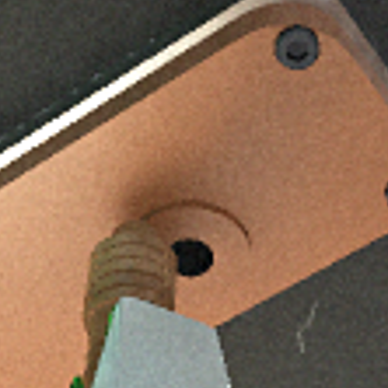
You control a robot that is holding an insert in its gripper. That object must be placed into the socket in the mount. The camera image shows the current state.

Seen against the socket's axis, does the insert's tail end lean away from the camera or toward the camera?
Away
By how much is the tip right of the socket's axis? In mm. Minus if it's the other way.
-8.7
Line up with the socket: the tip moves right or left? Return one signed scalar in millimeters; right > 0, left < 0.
+8.7
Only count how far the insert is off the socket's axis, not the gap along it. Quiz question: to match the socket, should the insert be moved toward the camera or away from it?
Away from it
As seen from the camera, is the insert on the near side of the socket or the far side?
near
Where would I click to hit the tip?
(135, 237)
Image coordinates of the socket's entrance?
(189, 258)
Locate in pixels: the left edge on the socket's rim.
(165, 255)
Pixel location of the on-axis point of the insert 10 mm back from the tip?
(131, 285)
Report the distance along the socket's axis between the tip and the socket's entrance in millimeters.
0.6 mm
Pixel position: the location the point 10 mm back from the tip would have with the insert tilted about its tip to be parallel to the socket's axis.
(128, 279)
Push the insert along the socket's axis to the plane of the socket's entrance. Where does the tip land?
(136, 234)
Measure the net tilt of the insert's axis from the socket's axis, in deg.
7.0°
